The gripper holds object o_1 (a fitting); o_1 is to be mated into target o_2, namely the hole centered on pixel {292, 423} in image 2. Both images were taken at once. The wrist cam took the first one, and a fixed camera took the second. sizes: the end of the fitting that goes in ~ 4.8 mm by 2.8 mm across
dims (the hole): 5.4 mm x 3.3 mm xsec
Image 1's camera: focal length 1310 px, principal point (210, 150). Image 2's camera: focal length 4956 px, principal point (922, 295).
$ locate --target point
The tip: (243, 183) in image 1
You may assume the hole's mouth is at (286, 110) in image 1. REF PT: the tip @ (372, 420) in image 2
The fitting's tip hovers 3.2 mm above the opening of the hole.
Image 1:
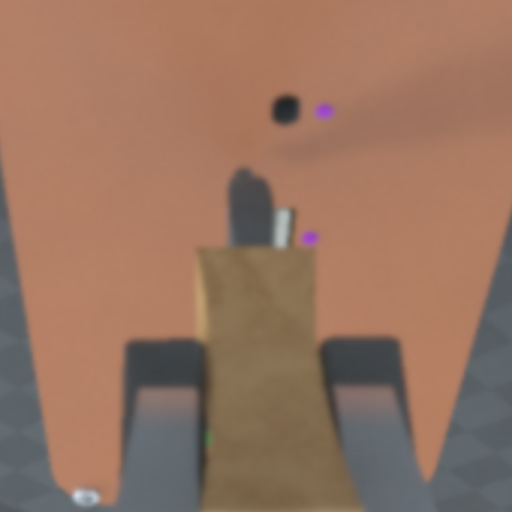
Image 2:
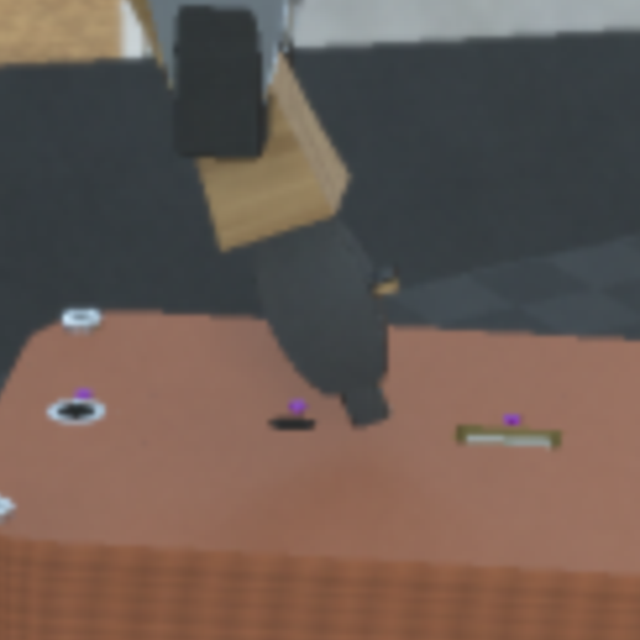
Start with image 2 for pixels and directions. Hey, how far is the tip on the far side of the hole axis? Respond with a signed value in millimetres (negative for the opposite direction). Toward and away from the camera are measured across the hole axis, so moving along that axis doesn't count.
-6
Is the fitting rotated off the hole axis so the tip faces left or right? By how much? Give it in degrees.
22° right
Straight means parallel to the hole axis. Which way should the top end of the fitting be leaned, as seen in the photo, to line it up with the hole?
Right
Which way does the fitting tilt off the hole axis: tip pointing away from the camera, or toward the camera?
toward
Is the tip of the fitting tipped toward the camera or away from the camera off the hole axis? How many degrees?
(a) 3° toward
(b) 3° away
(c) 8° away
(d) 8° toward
a
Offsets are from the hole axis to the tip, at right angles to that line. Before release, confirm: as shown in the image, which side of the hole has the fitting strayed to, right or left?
Right
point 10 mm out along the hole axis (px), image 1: (290, 173)
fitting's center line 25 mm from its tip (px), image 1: (253, 293)
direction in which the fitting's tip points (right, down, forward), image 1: [-0.02, -0.45, 0.89]
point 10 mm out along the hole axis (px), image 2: (292, 344)
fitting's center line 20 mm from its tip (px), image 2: (308, 266)
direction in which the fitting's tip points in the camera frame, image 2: [0.32, 0.88, 0.35]
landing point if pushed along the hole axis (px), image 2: (372, 445)
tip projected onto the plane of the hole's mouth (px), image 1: (242, 163)
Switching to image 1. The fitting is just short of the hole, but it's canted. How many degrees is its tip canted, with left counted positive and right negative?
+2°
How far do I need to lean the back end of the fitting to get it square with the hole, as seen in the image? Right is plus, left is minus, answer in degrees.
-2°
